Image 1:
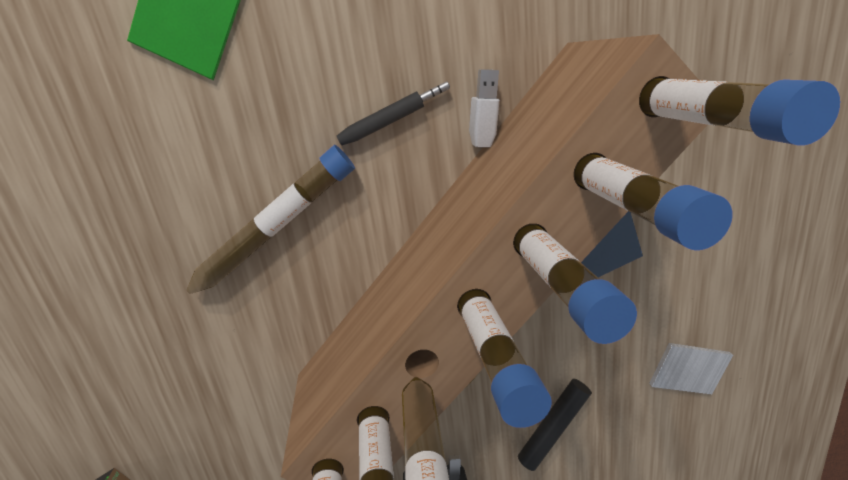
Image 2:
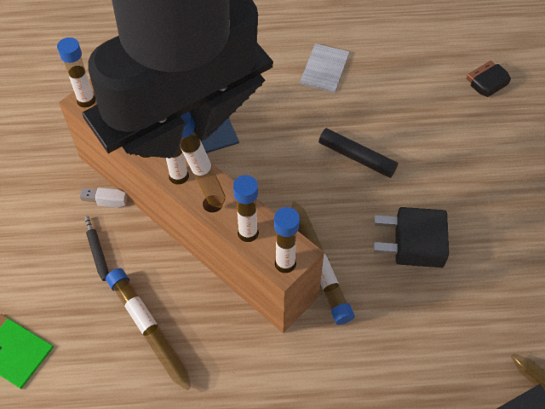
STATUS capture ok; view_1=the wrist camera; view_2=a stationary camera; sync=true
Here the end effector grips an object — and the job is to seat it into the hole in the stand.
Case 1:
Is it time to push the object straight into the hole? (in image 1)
No. Swing the object's rear end 2° to the right and 10° away from the viewer, pivoting on its tip. Shift the object 3.6 mm to the right and 4.6 mm toward the viewer. Then guide it straight in.
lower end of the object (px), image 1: [415, 380]
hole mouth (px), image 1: [422, 363]
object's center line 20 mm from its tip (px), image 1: [419, 410]
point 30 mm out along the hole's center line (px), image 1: [435, 420]
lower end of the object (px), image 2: [220, 205]
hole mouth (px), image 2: [212, 203]
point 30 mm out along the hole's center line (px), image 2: [209, 177]
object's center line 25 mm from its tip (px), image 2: [210, 186]
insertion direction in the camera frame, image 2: [0.00, 0.52, 0.85]
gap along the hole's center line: 2.7 mm
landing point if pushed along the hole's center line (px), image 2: [220, 208]
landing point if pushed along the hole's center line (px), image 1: [415, 375]
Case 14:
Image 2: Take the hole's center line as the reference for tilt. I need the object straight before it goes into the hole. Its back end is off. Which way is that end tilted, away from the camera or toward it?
Toward the camera.
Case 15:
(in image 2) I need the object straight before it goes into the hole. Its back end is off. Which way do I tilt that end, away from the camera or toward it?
Away from the camera.
